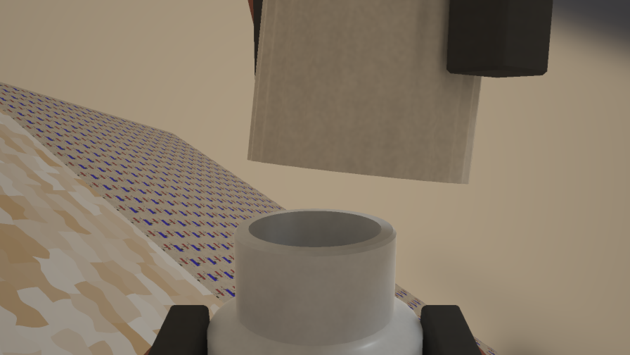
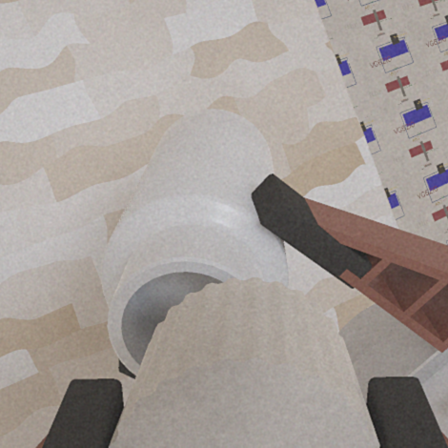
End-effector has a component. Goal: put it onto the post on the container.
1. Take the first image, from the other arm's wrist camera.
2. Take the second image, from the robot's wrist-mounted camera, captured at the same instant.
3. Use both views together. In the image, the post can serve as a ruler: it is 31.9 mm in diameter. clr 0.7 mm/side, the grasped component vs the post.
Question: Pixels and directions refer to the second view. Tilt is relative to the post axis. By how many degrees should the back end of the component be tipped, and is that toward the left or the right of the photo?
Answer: 2°, toward the right.

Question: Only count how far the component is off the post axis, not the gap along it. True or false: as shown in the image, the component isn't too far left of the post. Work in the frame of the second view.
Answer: True

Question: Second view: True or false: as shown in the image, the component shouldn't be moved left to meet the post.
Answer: False

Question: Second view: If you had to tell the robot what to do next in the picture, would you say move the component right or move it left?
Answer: I'd say move it left.

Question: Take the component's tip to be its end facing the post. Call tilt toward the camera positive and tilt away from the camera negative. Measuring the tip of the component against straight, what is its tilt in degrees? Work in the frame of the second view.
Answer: -9°
